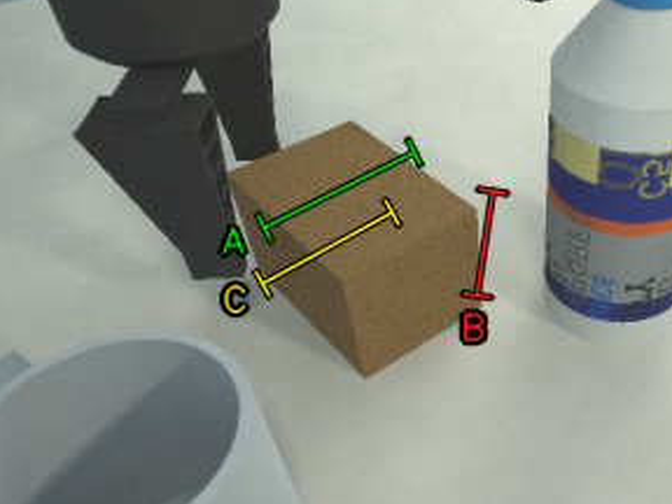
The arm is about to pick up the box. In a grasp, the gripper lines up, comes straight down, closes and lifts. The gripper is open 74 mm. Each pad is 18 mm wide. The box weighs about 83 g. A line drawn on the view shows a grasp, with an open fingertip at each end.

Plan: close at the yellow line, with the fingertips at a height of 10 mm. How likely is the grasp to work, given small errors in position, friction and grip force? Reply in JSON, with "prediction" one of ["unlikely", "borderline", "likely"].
{"prediction": "likely"}
